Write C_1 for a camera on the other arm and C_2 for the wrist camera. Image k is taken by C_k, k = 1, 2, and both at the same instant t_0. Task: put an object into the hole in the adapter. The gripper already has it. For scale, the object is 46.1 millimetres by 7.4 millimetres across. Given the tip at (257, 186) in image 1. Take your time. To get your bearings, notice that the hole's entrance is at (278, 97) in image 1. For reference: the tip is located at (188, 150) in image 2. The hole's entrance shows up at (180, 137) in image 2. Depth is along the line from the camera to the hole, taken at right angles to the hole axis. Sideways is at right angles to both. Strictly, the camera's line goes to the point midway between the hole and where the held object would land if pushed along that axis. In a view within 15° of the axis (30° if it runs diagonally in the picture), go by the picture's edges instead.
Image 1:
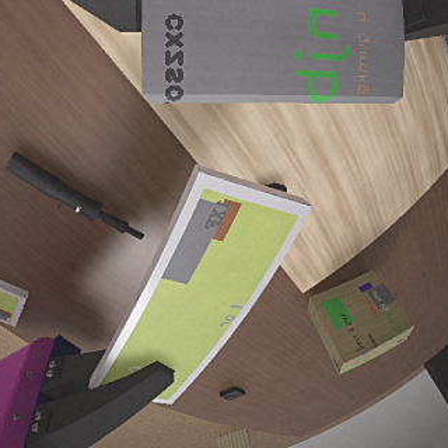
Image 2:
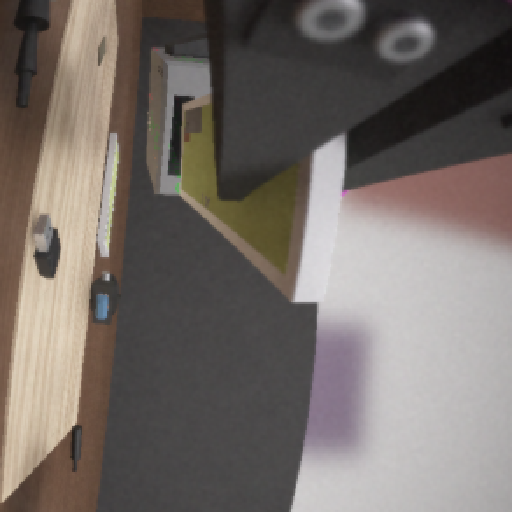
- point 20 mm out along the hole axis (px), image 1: (274, 157)
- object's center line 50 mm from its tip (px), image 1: (199, 294)
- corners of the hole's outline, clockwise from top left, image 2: (174, 95), (193, 97), (185, 176), (167, 175)
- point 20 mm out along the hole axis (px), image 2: (186, 150)
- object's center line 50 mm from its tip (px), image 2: (213, 155)
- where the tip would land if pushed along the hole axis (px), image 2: (177, 130)
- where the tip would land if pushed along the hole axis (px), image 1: (264, 96)
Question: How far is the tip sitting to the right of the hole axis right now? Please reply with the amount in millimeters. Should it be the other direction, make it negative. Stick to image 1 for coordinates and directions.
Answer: -4.7
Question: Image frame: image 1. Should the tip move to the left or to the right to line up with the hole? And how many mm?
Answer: right, 4.7 mm
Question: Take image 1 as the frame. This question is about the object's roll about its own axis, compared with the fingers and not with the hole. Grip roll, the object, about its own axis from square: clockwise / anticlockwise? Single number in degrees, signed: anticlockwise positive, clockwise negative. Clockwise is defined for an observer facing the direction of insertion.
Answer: -1
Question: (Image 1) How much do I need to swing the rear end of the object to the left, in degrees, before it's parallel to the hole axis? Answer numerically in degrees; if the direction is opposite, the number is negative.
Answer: -19
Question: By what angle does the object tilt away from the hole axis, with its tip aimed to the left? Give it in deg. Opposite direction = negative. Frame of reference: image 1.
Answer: -19
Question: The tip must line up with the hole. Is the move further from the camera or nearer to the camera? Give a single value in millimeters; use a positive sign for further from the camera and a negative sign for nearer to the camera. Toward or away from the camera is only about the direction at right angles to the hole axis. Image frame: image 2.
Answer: 4.7
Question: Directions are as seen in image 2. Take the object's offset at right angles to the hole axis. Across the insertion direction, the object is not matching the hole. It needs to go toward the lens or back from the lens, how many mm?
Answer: Back from the lens, 4.7 mm.
